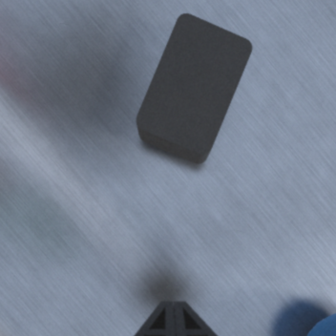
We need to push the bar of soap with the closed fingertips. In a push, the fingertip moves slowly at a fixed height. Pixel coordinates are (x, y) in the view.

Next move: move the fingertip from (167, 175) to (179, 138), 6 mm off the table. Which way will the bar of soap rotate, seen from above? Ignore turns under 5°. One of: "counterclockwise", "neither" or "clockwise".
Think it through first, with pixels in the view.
In the view, it goes mostly up.
The center of mass is at (192, 92).
The push's line passes through the center of mass.
Pushing up, through the center of mass, slides it with almost no turn.
Answer: neither
